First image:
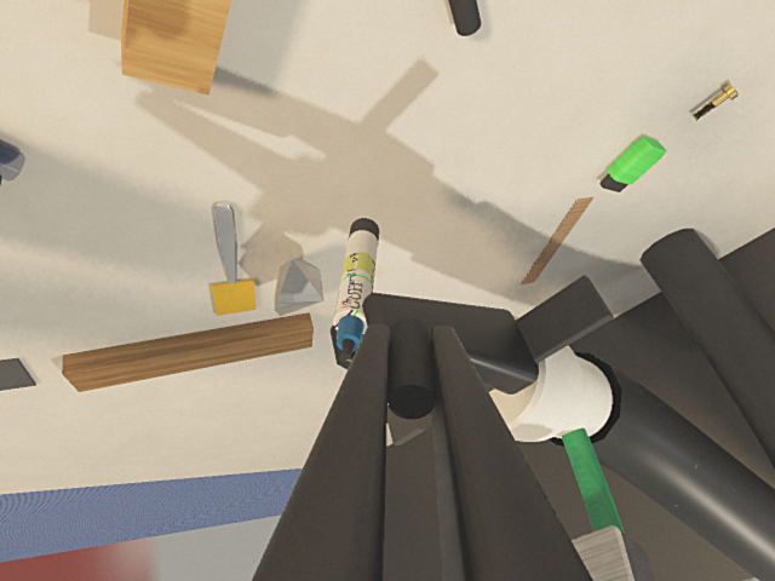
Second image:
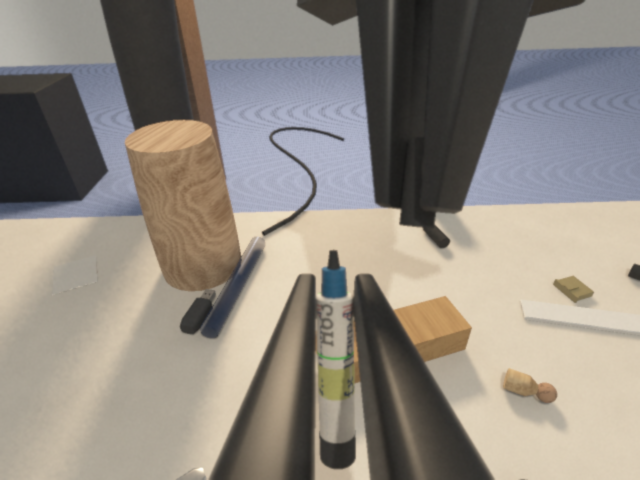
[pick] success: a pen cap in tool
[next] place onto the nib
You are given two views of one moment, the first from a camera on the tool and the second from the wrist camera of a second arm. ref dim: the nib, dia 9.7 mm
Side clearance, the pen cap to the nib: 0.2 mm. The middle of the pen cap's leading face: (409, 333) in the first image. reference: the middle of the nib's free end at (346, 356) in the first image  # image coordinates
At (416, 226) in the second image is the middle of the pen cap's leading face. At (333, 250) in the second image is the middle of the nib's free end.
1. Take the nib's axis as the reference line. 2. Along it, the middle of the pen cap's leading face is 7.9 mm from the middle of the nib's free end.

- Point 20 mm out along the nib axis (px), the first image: (339, 403)
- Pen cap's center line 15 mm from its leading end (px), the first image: (410, 365)
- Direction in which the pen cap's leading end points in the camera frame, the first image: [0.02, -0.52, 0.86]
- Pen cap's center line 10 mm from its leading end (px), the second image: (419, 198)
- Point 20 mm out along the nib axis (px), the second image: (332, 193)
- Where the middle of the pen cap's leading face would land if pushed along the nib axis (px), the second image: (416, 249)
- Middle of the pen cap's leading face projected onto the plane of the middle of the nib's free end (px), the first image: (409, 316)
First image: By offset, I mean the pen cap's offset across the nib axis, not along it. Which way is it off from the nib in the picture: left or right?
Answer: Right
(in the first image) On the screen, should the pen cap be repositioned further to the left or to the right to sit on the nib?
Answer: It should be repositioned further to the left.
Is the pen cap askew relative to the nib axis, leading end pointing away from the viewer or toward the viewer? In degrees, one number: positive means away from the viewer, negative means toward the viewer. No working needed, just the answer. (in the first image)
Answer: +8
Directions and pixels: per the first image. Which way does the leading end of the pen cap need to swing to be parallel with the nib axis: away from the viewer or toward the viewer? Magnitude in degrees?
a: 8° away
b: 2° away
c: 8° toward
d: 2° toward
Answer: c
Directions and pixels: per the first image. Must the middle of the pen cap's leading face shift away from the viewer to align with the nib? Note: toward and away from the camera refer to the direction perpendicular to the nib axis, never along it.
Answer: Yes
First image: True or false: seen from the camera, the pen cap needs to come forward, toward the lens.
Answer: False
